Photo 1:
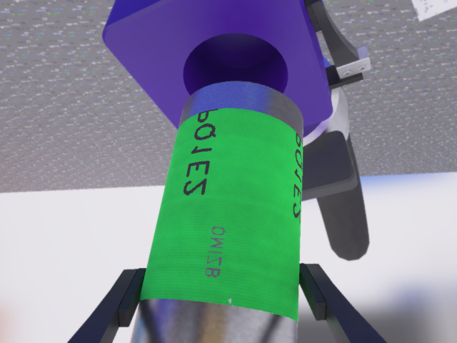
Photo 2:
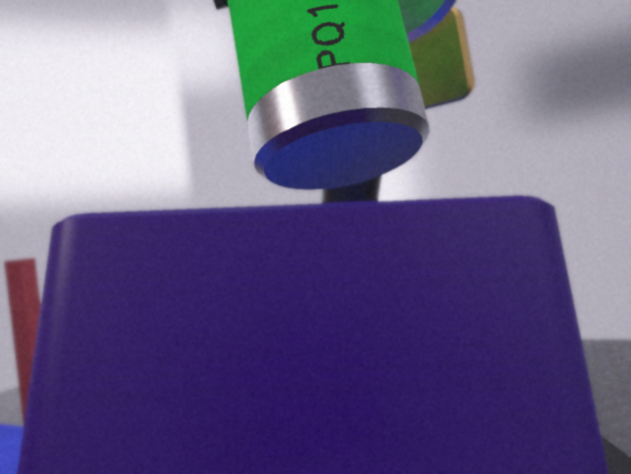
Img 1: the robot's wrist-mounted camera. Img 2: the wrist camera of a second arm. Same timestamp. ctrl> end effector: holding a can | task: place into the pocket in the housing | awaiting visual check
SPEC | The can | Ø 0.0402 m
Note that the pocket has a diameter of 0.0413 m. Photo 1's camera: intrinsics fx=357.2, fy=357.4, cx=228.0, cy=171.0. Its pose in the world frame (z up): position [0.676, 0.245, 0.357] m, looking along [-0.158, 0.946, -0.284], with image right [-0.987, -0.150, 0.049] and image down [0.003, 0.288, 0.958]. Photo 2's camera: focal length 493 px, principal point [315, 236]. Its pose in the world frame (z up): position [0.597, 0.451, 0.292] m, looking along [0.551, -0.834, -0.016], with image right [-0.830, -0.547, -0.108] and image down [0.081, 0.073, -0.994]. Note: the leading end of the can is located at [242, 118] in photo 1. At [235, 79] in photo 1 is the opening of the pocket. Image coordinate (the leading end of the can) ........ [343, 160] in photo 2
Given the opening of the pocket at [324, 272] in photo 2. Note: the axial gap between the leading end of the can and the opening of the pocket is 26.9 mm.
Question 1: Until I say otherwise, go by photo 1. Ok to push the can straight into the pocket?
No. Tilt the can's tail end 5 degrees right and 8 degrees to the near side, pivoting on its leading end. Shift the can 3.0 mm left and 6.3 mm to the far side. Then slide it straight in.
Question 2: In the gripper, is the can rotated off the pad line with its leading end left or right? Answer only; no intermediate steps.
right
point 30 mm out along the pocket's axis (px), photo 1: [233, 137]
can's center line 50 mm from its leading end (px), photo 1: [223, 268]
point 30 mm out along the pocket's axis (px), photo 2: [319, 139]
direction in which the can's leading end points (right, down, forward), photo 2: [0.18, 0.96, -0.23]
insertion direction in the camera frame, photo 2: [0.04, 0.95, -0.31]
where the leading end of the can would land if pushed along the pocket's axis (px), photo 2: [350, 276]
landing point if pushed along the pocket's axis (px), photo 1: [243, 66]
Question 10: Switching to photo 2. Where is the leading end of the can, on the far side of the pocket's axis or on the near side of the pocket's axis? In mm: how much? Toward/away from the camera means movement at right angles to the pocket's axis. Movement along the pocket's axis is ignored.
far side, 4.7 mm
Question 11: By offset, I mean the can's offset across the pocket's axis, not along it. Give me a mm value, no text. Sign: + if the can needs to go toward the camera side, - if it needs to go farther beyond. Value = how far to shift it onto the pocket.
4.7
